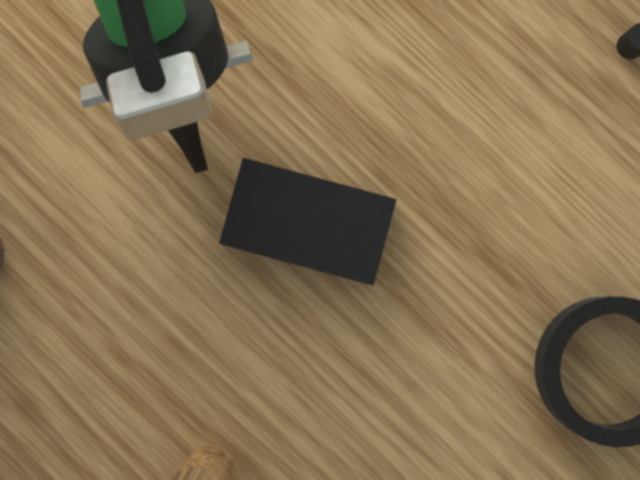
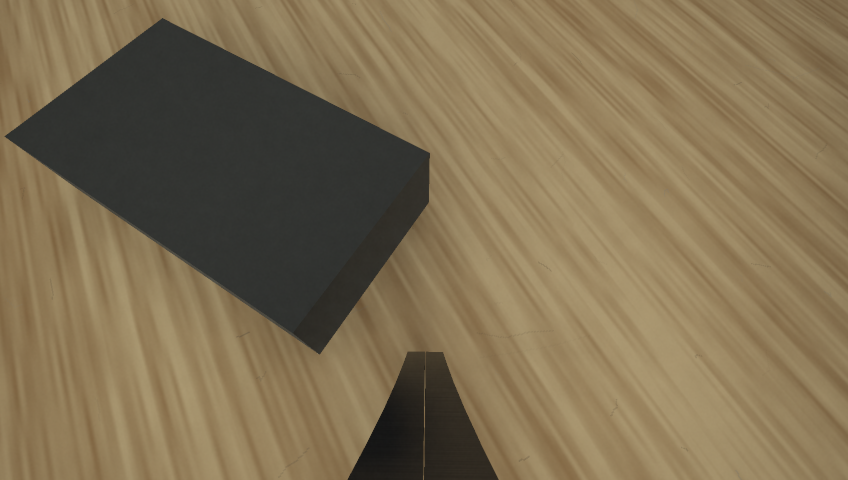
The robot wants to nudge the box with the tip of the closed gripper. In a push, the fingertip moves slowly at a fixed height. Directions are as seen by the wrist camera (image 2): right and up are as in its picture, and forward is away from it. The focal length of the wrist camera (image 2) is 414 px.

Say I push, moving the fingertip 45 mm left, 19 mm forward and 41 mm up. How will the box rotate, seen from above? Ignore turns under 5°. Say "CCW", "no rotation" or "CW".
no rotation

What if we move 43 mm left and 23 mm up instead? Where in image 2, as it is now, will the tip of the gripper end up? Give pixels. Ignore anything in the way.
(262, 283)
